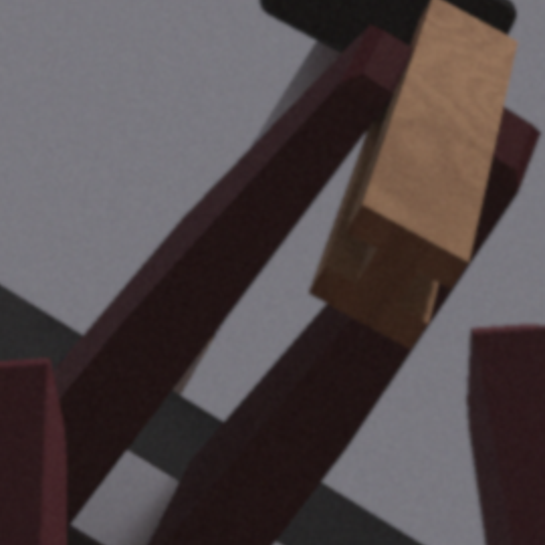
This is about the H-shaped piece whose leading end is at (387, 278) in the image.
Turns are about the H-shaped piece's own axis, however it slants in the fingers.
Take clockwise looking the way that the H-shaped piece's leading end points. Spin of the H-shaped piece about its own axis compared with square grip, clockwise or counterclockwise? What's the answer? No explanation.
Clockwise
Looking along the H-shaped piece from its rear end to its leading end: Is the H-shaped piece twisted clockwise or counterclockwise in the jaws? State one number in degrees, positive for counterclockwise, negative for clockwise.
-4
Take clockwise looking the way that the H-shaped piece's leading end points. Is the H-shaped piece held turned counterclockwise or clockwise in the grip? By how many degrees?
4° clockwise
